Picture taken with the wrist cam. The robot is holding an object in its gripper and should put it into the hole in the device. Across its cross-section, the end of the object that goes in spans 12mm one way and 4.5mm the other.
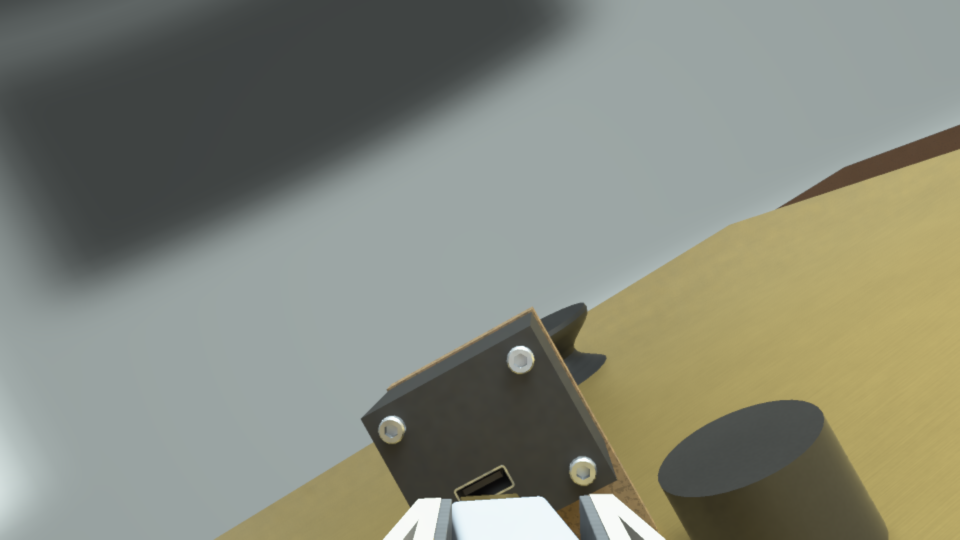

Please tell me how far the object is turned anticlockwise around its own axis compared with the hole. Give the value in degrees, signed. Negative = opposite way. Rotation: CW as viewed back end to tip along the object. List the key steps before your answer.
Across its tip, its midline runs from (460, 507) to (517, 504)
Matched to the hole, that would run from (463, 521) to (513, 490)
So it's rolled about 28° clockwise
Answer: -28

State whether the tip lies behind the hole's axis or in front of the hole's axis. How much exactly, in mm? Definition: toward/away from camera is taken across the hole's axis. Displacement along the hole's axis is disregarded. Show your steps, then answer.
Tip at (489, 506), hole at (484, 488)
Gap along the axis ≈ 10.4 mm
Pushed straight in, it lands at (492, 486)
Its miss has a component of 3.4 px toward the viewer
Scale that way ≈ 4.38 px/mm
Offset = 3.4 / 4.38 = 0.8 mm
Answer: in front, 0.8 mm

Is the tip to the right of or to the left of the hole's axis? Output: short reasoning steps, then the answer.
Tip at (489, 506), hole at (484, 488)
Gap along the axis ≈ 10.4 mm
Pushed straight in, it lands at (492, 486)
Its miss has a component of 8.1 px to the right
Scale that way ≈ 4.5 px/mm
Offset = 8.1 / 4.5 = 1.8 mm
Answer: right

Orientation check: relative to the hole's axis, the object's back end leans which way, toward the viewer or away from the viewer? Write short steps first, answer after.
Tip at (489, 506)
10 mm back along its center line: (496, 521)
If it were straight, that would be at (484, 527)
The difference has a component of 8.0 px toward the viewer
At about 5.1 px/mm, that's 8.0 / 5.1 = 1.6 mm
Its back end leans asin(1.6 / 10) = 9° that way, so its tip points away from the viewer
Answer: toward

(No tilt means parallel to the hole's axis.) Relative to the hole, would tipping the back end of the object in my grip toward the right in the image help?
No

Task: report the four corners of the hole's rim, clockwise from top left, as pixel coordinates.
(455, 491), (502, 466), (513, 484), (465, 509)

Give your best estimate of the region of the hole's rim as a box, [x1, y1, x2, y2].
[455, 466, 513, 509]

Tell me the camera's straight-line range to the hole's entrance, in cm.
15.0 cm

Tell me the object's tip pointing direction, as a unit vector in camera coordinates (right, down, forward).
[-0.14, 0.07, 0.99]

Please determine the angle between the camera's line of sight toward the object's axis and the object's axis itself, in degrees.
18°

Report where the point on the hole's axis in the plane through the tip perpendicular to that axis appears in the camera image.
(479, 507)

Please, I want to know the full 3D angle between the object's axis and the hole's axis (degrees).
15°
